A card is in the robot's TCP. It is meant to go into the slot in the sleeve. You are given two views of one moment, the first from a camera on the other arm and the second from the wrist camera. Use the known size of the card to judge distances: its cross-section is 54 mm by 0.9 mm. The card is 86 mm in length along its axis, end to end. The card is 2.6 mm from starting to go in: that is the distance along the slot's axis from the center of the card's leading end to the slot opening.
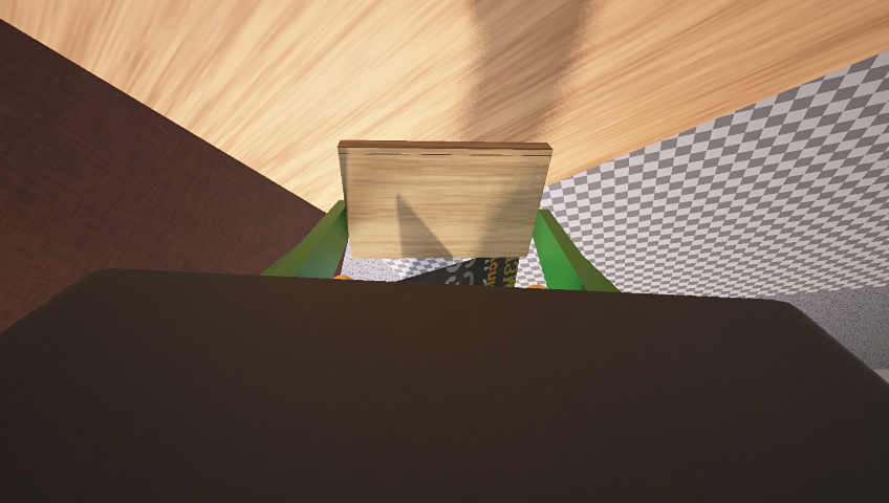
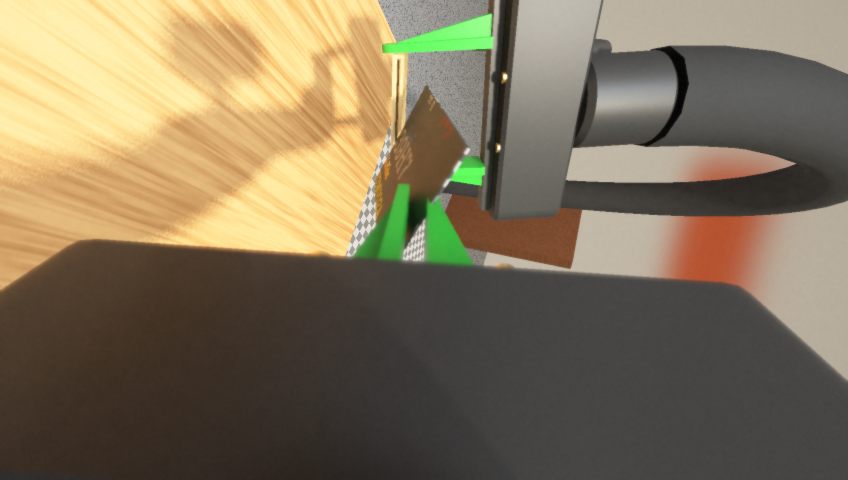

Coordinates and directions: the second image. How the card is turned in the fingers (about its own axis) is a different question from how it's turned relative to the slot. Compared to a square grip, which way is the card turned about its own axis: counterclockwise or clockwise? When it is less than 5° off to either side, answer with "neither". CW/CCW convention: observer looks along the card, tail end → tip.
clockwise
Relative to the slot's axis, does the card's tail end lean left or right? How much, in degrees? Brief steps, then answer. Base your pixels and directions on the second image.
Tip at (399, 135)
50 mm back along its center line: (407, 177)
If it were straight, that would be at (389, 176)
The difference has a component of 17.6 px right
At about 2.64 px/mm, that's 17.6 / 2.64 = 6.7 mm
Its tail end leans asin(6.7 / 50) = 8° that way, so its tip points left
Answer: right, 8°
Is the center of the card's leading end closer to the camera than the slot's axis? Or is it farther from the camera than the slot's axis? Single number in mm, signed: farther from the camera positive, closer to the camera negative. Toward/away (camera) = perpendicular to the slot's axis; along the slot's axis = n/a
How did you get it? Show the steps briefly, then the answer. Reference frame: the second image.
The second image: tip at (399, 135), slot at (396, 121)
The first image: tip at (459, 262), slot at (440, 253)
Let g be the gap along the axis, d the offset away from the second image's camera, and s the offset to the right in the second image
s ≈ 3.4 mm
In the second image it looks 6.1 mm out along the axis: 0.27 g + 0.96 d - 0.03 s = 6.1
In the first image it looks 2.9 mm out along the axis: 0.79 g - 0.21 d + 0.57 s = 2.9
Solving: g = 2.7 mm, d = 5.7 mm
Answer: 5.7
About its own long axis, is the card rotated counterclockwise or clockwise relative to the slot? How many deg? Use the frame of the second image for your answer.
clockwise, 26°
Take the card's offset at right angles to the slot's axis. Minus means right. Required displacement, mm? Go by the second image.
3.4 mm
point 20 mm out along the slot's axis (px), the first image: (438, 296)
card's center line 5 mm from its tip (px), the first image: (459, 275)
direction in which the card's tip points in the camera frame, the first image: [0.03, -0.87, -0.49]
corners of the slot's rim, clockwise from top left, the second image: (396, 62), (399, 62), (396, 170), (393, 170)
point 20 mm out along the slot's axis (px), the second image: (392, 133)
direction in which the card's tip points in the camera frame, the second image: [-0.11, -0.56, 0.82]
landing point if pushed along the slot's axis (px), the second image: (400, 134)
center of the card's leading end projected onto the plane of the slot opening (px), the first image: (460, 256)
